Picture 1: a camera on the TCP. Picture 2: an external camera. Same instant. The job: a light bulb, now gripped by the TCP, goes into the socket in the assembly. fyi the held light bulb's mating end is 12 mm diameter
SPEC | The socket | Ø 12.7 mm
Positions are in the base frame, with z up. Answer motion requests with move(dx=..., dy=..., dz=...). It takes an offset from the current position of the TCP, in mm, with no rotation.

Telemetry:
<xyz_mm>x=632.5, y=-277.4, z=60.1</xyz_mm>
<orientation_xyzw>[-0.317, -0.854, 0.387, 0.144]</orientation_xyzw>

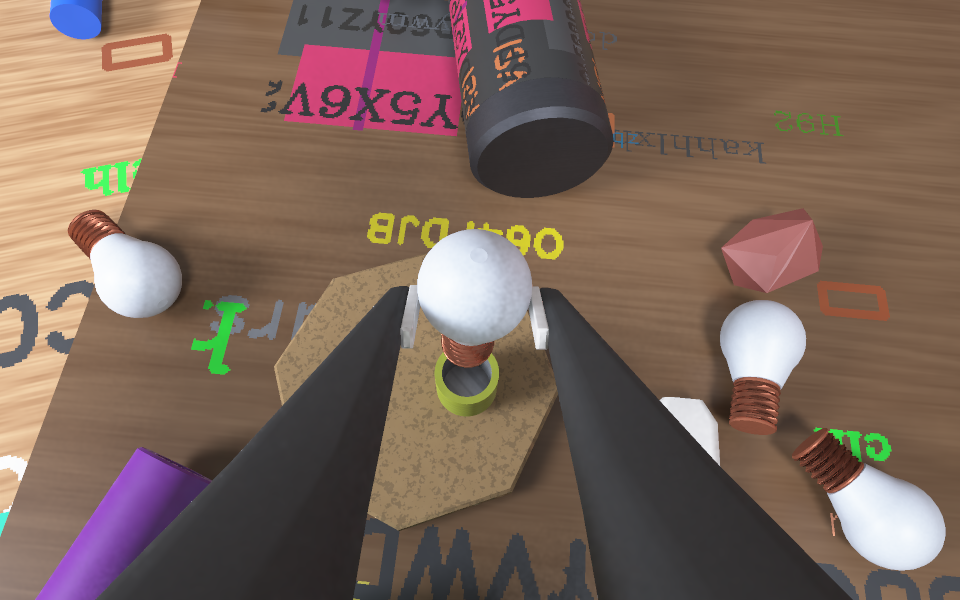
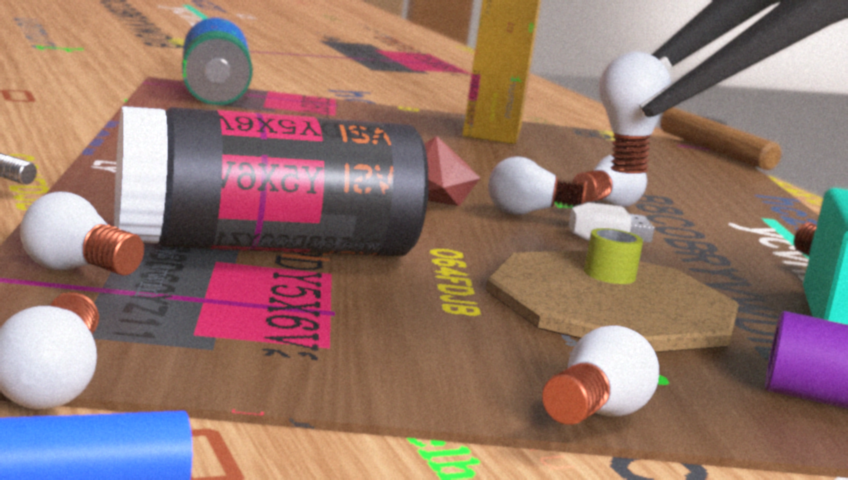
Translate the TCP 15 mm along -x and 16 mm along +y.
move(dx=-15.0, dy=16.0, dz=0.0)
